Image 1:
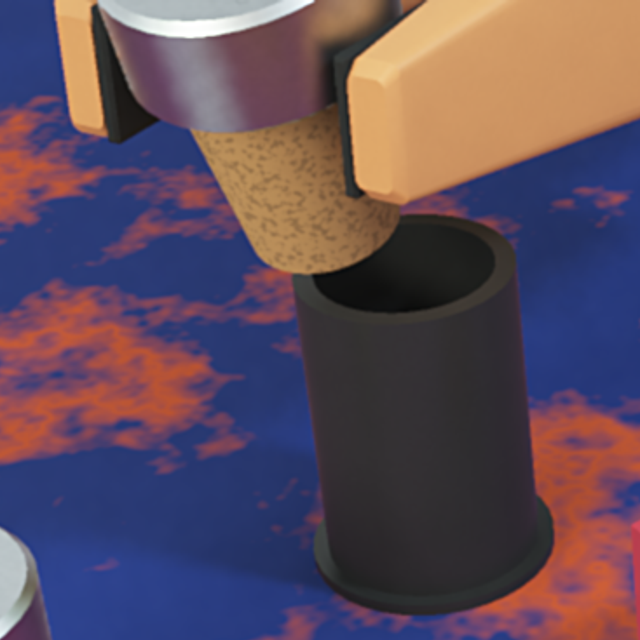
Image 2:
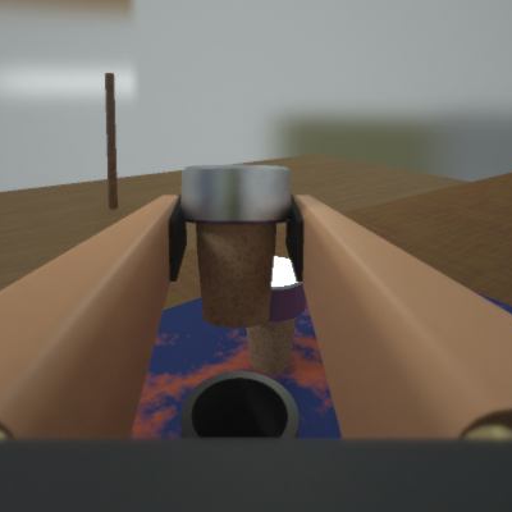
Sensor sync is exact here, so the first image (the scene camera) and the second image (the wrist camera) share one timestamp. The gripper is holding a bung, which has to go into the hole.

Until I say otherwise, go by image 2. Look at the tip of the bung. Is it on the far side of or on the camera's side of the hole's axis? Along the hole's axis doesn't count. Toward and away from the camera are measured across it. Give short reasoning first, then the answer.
Image 2: tip at [236, 317], hole at [239, 411]
Image 1: tip at [325, 221], hole at [404, 267]
Let g be the gap along the axis, d the offset away from image 2's camera, and s the offset to the right in image 2
s ≈ -0.9 mm
In image 2 it looks 21.2 mm out along the axis: 0.76 g + 0.65 d = 21.2
In image 1 it looks 6.3 mm out along the axis: 0.88 g - 0.39 d + 0.29 s = 6.3
Solving: g = 14.4 mm, d = 15.7 mm
Answer: far side
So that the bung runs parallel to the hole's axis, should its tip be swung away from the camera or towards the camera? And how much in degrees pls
away, 14°
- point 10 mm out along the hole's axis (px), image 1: [396, 196]
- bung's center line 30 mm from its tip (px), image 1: [257, 18]
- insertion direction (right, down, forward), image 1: [0.04, 0.82, 0.57]
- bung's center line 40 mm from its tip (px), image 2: [236, 171]
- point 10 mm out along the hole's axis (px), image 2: [239, 372]
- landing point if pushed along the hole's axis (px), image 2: [236, 366]
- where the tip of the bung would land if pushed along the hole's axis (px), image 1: [339, 327]
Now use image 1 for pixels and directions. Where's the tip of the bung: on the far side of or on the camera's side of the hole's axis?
camera's side
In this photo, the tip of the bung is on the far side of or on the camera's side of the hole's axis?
camera's side
